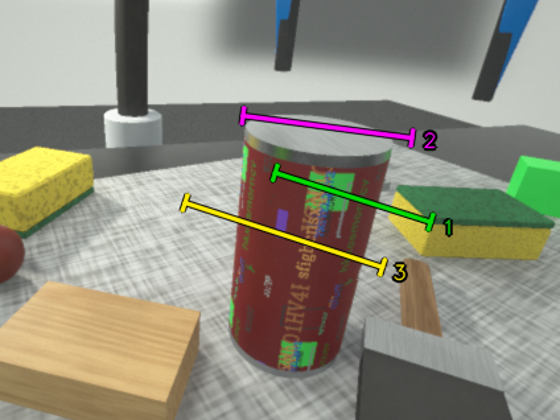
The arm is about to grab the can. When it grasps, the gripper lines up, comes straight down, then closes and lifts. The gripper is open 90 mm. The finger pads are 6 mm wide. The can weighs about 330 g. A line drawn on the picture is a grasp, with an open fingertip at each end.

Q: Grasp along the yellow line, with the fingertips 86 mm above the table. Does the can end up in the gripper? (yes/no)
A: no
